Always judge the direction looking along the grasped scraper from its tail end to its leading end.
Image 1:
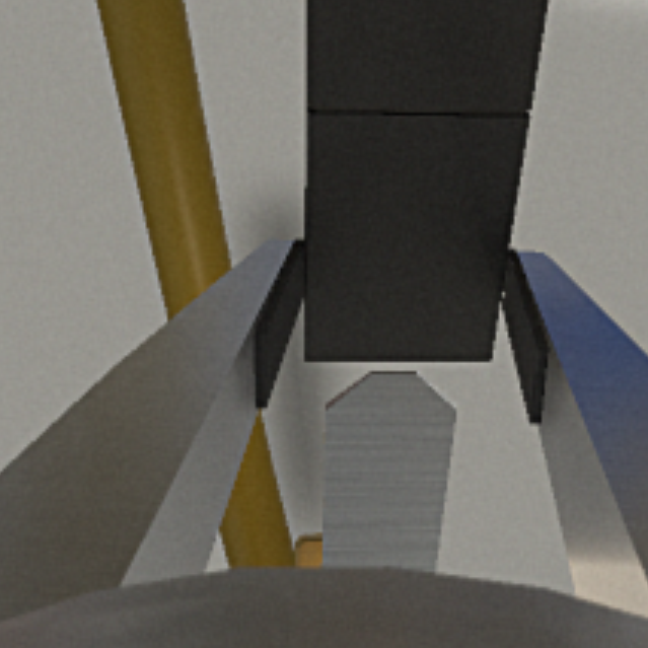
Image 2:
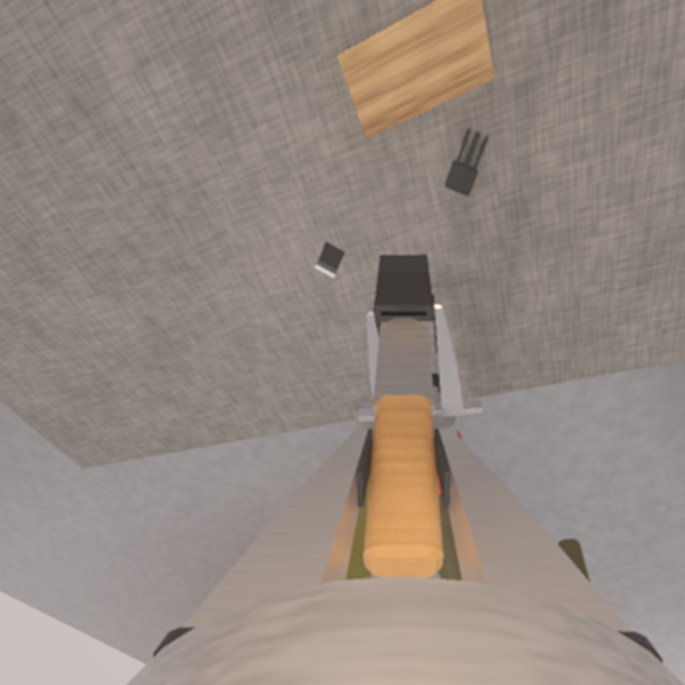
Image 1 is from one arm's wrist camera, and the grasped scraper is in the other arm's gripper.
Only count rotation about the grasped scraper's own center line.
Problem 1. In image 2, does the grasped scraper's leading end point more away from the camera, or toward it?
Away
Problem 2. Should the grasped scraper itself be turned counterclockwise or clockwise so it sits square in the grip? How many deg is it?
0 degrees
